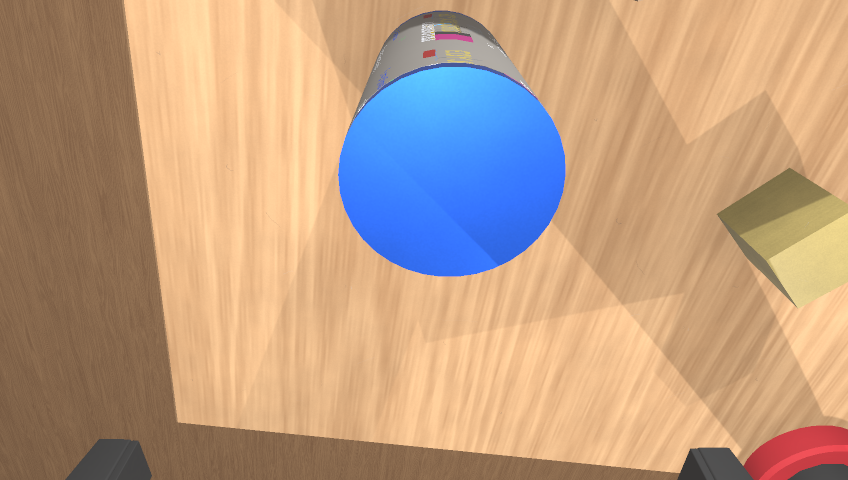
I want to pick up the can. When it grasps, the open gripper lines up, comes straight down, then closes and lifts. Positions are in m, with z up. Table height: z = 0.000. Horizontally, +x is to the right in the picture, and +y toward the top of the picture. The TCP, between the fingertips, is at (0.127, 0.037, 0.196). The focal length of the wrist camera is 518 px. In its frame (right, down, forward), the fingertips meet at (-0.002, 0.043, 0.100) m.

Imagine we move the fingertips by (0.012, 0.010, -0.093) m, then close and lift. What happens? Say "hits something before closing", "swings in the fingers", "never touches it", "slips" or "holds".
holds
